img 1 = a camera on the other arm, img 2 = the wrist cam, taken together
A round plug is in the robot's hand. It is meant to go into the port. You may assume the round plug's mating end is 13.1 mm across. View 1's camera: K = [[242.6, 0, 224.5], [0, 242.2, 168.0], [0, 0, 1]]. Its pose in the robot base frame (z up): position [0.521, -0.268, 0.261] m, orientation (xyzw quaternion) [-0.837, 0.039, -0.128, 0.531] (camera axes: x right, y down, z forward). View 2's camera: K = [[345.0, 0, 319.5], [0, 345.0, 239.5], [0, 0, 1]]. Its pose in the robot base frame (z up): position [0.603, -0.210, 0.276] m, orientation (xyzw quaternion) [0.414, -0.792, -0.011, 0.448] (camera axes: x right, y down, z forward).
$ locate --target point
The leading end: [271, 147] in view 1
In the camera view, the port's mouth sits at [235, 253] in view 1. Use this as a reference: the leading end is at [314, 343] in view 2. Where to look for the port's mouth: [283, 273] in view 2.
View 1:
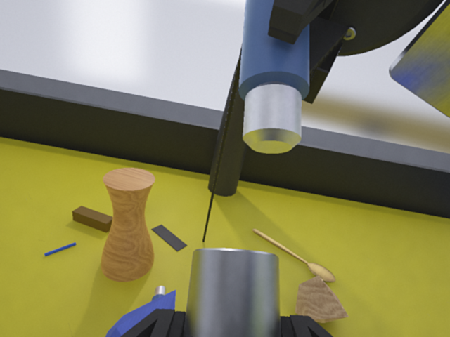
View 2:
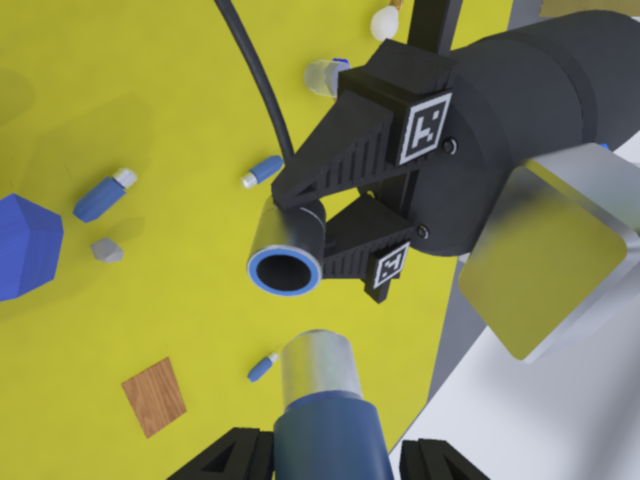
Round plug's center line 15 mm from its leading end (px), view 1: [273, 88]
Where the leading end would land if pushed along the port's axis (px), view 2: [321, 257]
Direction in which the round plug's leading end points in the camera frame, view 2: [-0.14, -0.66, 0.74]
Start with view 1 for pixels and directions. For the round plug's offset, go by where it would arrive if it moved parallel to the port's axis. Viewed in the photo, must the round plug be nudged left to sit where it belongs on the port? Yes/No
Yes
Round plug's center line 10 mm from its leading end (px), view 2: [322, 396]
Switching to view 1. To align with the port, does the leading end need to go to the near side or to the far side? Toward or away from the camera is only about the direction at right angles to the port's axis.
Far side
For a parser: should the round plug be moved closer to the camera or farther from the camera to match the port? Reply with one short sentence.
It should be moved farther from the camera.
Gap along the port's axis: 22.6 mm
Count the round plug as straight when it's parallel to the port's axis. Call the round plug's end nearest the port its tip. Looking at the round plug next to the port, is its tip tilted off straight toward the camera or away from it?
Its tip is tilted off away from the camera.
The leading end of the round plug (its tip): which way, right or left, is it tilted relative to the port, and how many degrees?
Left, 2°
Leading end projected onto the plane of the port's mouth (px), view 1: [272, 251]
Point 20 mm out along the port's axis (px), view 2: [270, 346]
